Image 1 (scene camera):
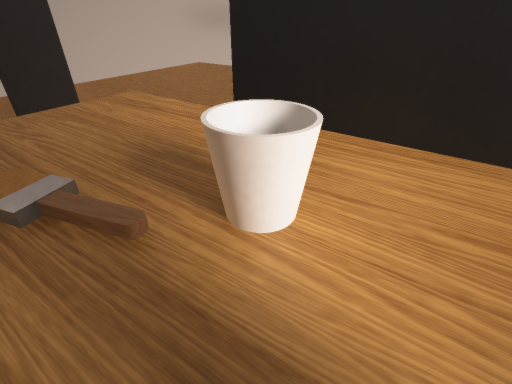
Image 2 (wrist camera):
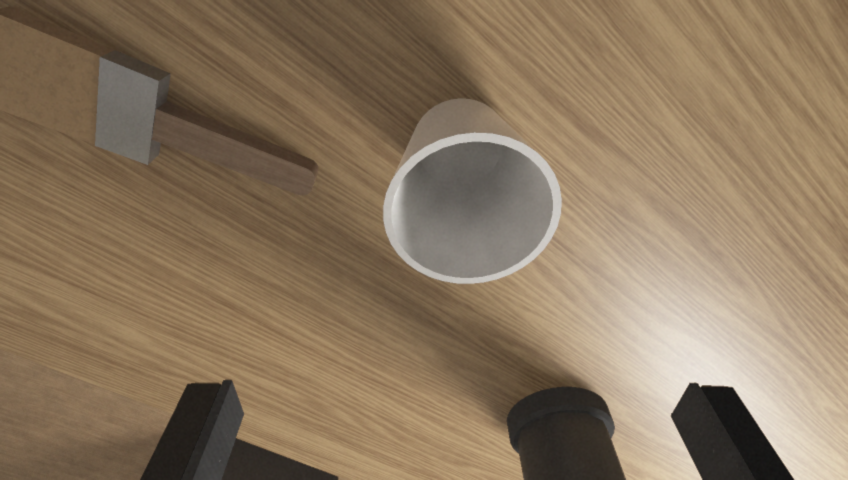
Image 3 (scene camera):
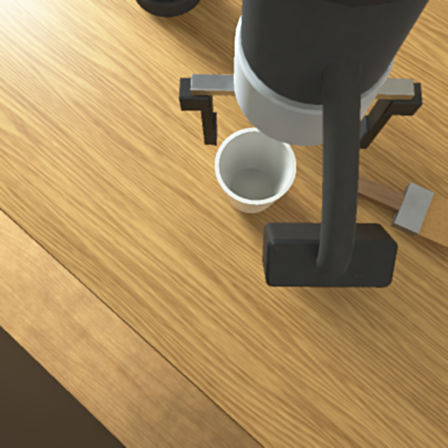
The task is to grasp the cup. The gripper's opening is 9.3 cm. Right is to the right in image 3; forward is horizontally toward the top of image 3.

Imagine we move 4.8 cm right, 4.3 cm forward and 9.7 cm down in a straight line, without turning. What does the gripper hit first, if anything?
Nothing
